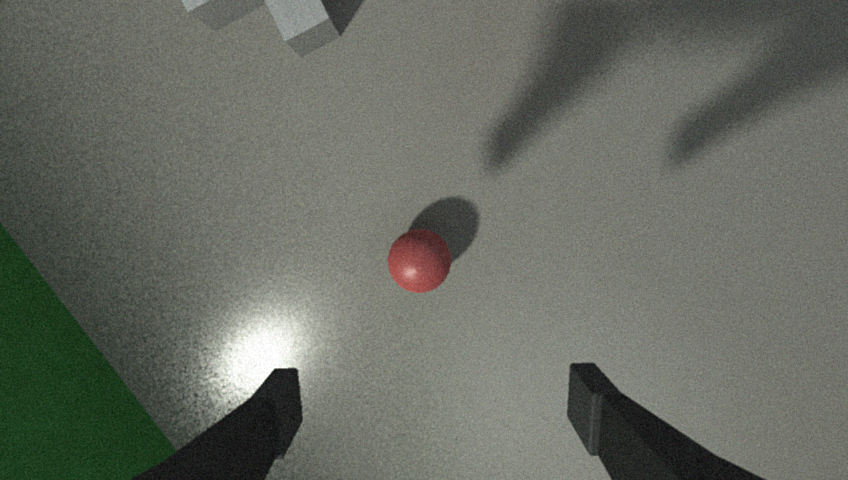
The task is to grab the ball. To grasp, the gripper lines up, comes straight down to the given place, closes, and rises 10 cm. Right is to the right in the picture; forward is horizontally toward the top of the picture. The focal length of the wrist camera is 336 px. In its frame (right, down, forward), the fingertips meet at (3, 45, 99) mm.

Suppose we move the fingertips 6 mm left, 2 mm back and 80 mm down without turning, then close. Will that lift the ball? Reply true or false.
false

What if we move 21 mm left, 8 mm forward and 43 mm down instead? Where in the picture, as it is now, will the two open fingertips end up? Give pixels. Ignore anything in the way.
(287, 310) and (474, 307)

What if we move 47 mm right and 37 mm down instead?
(452, 337) and (649, 334)

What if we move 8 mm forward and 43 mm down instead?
(338, 311) and (526, 307)

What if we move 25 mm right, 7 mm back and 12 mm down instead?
(390, 392) and (626, 388)

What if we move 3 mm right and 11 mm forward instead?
(309, 361) and (581, 356)

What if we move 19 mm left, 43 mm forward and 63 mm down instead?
(305, 222) and (475, 218)

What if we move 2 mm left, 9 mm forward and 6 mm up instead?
(283, 378) and (570, 373)

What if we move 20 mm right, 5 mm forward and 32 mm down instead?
(382, 330) and (586, 326)
